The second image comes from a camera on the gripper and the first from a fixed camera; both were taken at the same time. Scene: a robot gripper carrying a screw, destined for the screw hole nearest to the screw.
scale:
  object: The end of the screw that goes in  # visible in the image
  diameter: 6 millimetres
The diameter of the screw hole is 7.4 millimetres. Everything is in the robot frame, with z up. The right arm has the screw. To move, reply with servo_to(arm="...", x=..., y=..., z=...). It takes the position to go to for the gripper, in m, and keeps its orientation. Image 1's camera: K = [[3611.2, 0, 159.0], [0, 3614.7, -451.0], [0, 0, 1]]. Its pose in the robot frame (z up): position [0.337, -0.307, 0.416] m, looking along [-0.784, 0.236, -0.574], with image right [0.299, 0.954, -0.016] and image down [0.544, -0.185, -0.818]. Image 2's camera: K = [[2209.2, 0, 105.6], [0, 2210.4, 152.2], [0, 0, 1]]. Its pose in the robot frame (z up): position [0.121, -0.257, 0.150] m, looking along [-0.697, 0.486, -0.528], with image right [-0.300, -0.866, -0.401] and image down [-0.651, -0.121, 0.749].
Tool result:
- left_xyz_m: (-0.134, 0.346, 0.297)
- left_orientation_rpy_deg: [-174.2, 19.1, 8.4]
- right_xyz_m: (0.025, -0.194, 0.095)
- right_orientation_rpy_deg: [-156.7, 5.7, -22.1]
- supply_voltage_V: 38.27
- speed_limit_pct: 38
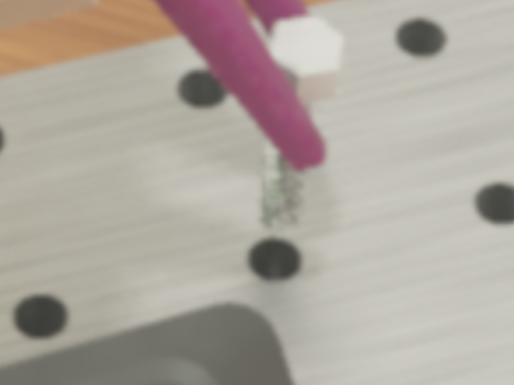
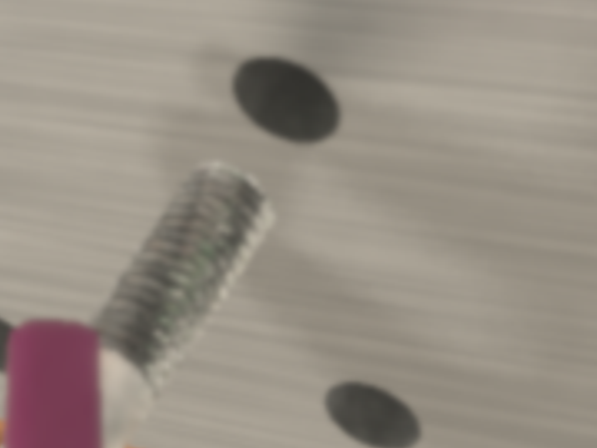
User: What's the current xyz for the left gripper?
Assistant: (-0.134, 0.346, 0.297)
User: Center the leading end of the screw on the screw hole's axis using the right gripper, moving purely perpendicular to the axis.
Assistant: servo_to(arm="right", x=0.026, y=-0.195, z=0.095)
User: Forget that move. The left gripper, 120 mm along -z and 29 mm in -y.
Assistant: servo_to(arm="left", x=-0.134, y=0.317, z=0.177)
